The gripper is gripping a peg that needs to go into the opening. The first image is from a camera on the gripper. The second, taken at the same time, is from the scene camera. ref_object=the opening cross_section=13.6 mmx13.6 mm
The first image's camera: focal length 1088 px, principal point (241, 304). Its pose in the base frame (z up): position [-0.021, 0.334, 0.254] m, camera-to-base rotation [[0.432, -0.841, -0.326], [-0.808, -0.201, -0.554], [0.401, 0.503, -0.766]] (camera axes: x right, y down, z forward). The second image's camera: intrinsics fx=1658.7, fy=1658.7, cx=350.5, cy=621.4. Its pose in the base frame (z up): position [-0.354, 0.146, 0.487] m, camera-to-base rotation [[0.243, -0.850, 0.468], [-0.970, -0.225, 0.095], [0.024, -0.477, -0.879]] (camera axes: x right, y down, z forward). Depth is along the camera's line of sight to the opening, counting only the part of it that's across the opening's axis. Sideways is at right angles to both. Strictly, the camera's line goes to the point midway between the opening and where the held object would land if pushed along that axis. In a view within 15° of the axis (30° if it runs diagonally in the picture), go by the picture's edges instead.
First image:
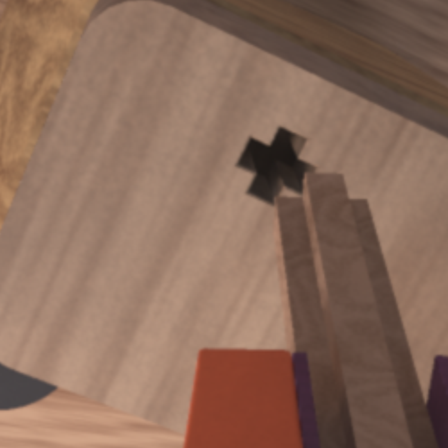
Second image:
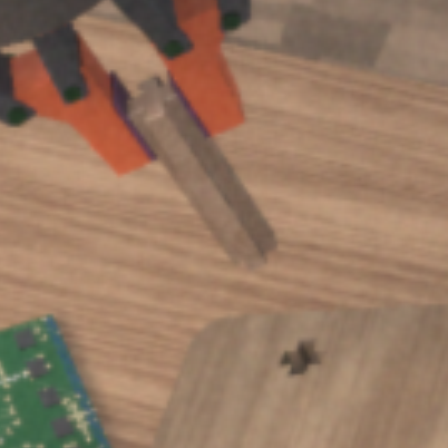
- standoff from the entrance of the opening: 39.7 mm
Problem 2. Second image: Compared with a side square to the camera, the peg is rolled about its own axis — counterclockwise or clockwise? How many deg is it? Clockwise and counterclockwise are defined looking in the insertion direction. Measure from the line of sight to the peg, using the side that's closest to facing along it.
17° clockwise
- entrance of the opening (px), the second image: (302, 356)
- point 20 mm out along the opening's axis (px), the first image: (289, 199)
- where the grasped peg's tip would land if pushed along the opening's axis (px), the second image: (307, 344)
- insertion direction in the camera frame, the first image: [-0.07, -0.39, 0.92]
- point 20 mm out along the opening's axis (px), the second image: (277, 310)
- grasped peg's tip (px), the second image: (255, 250)
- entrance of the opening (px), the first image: (277, 166)
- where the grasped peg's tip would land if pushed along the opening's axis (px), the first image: (289, 143)
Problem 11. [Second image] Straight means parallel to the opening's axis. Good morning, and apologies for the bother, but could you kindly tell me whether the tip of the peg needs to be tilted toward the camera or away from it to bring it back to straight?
Toward
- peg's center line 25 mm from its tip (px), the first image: (337, 303)
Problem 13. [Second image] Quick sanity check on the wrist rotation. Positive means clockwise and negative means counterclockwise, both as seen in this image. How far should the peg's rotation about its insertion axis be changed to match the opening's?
23°
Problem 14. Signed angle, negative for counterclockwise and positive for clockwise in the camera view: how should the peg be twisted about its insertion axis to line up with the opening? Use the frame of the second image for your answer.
23°
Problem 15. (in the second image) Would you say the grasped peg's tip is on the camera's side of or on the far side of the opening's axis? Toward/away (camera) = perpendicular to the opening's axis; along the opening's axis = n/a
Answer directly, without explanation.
far side
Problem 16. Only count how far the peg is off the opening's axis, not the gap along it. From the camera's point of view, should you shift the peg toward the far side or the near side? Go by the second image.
The near side
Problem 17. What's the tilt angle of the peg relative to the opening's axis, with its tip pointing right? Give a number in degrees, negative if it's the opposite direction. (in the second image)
4
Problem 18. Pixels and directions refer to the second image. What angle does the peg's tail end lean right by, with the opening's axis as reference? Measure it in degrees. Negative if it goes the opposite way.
-4
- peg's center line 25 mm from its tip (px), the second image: (218, 196)
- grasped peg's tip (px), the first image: (319, 212)
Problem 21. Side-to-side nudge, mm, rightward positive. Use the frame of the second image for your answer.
-2.9 mm
